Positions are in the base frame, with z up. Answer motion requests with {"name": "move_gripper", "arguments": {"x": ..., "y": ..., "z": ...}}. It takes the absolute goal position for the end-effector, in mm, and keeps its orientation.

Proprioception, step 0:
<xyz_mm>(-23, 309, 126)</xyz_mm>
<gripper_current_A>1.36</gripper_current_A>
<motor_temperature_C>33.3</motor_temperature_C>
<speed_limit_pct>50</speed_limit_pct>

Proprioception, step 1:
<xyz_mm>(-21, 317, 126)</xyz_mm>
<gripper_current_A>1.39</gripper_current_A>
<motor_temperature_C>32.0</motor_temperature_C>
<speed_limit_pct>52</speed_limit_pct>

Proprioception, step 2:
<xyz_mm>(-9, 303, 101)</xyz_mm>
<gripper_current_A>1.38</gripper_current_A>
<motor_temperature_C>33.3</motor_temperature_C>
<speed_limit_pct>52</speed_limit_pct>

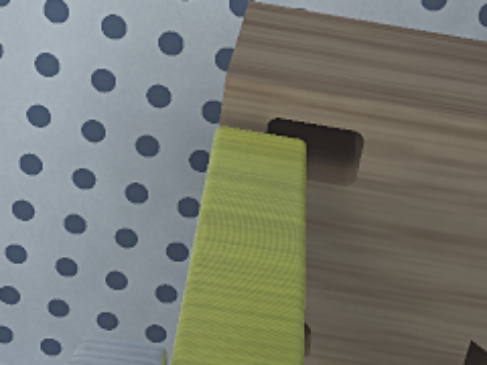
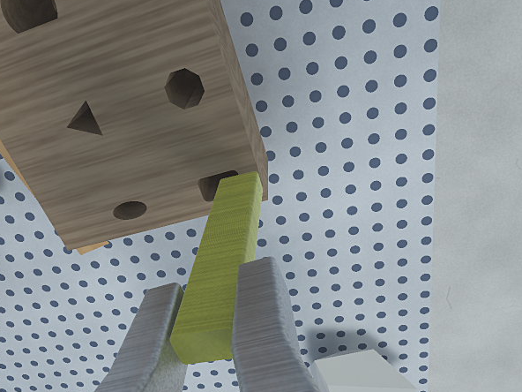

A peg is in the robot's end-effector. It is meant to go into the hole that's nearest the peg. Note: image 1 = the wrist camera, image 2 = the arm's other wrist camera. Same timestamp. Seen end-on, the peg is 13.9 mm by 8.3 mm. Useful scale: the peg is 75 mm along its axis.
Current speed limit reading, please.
52%
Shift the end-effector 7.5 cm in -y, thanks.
{"name": "move_gripper", "arguments": {"x": -9, "y": 228, "z": 101}}
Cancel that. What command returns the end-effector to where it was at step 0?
{"name": "move_gripper", "arguments": {"x": -23, "y": 309, "z": 126}}
